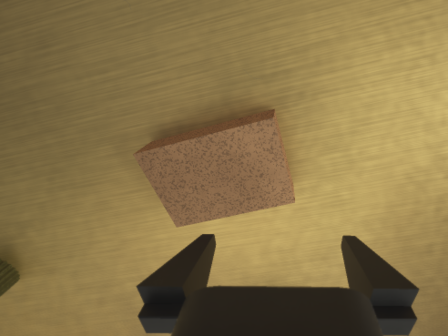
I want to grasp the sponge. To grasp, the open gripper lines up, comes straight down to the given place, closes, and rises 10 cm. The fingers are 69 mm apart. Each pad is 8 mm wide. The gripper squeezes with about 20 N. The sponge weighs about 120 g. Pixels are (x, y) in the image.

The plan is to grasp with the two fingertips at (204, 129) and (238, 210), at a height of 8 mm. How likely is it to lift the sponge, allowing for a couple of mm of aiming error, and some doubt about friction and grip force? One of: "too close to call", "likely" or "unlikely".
too close to call
